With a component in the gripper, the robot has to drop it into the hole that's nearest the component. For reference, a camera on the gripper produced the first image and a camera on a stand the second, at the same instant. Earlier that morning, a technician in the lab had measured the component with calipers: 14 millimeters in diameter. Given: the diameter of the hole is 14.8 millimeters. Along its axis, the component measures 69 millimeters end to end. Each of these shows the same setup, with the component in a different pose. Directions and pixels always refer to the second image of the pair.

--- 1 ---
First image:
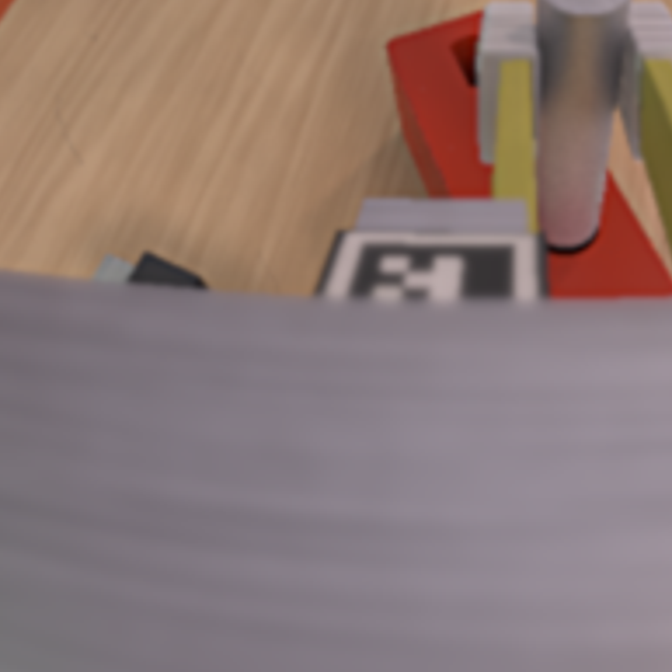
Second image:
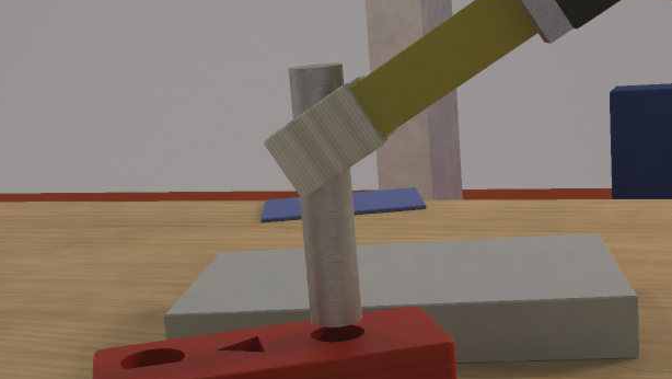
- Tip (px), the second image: [336, 319]

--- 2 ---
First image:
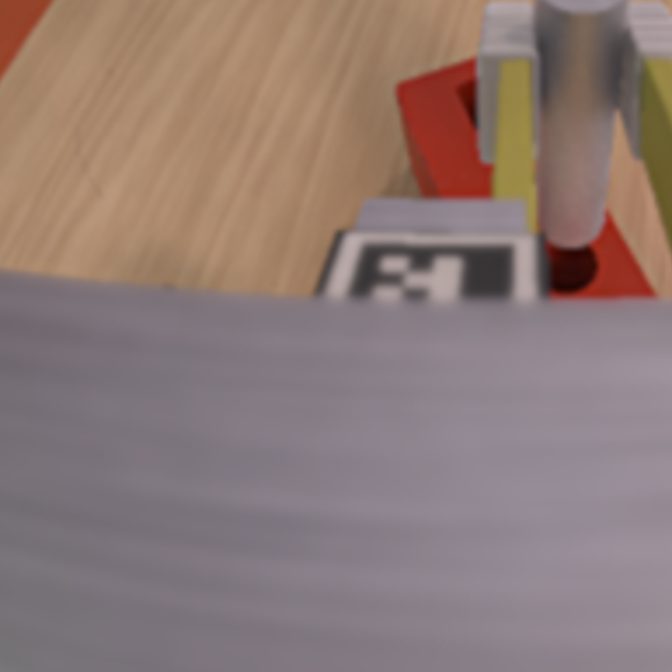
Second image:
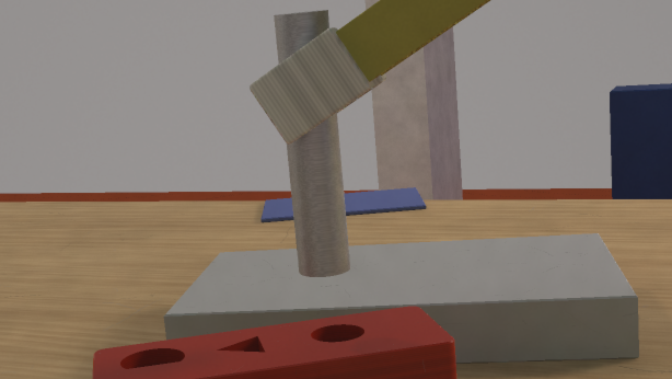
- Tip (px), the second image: [324, 269]

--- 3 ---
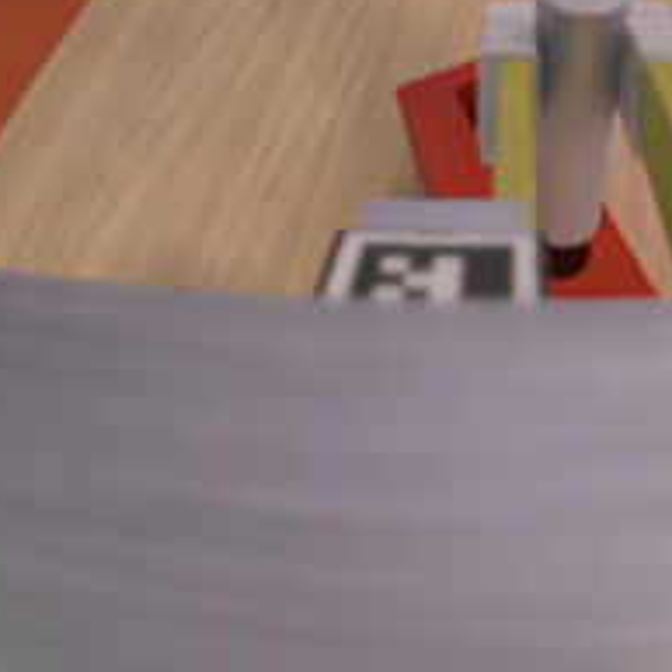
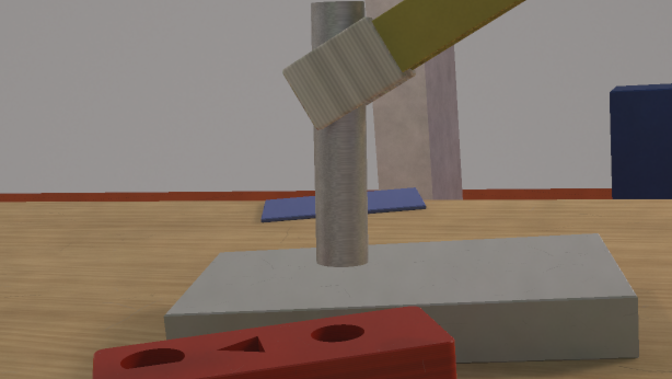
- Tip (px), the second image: [342, 261]
